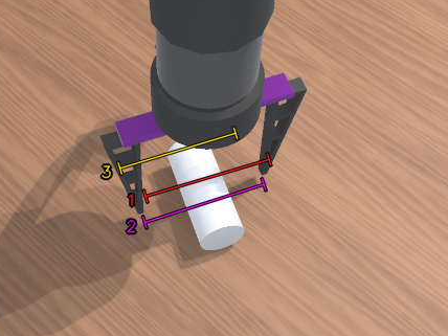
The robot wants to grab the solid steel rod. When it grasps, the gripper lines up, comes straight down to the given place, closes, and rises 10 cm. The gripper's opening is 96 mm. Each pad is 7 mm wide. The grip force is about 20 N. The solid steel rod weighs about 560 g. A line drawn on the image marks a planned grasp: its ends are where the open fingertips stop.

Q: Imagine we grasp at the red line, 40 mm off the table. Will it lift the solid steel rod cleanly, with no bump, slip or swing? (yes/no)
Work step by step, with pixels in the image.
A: Open fingertips: (145, 196) and (269, 159)
Way in: clear.
Between the pads: nothing. They close 6 mm short of it.
Answer: no
